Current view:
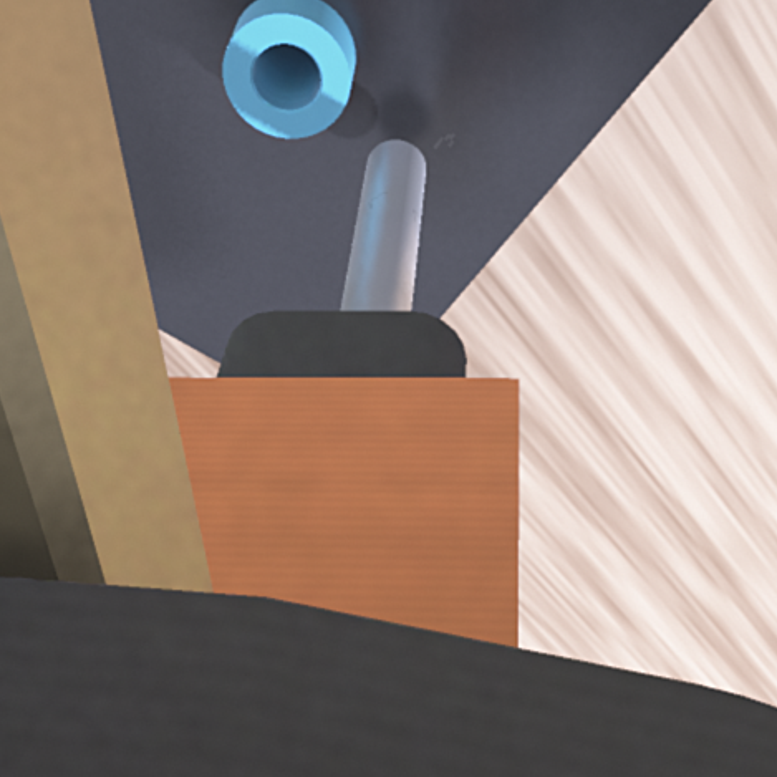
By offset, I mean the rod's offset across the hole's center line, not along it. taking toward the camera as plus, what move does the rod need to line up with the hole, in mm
+5.9 mm
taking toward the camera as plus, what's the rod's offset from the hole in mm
-5.9 mm
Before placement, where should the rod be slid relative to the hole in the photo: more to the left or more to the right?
It should be slid more to the left.
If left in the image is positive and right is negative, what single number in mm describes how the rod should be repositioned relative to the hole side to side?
+11.5 mm
